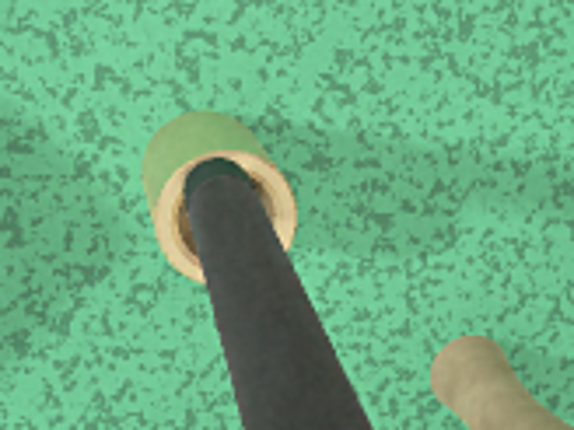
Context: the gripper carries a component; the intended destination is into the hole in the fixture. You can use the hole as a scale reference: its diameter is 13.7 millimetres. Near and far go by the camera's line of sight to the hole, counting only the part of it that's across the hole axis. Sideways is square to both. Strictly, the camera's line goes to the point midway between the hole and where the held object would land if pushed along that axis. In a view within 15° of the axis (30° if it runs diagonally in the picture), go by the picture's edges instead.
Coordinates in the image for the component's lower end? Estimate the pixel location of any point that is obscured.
[217, 189]
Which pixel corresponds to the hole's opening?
[227, 220]
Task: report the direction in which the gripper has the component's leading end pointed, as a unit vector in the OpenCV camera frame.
[-0.23, -0.26, 0.94]
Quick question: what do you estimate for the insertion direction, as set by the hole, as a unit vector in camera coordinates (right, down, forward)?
[-0.26, -0.26, 0.93]
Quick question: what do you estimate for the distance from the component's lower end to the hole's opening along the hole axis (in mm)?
7.2 mm
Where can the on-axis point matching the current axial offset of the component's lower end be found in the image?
[234, 234]
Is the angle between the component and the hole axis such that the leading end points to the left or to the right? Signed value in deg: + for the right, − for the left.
+1
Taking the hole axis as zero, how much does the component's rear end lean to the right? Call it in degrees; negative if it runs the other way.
-1
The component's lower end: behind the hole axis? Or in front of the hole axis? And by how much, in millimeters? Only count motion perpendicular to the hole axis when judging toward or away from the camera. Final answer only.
in front, 6.7 mm
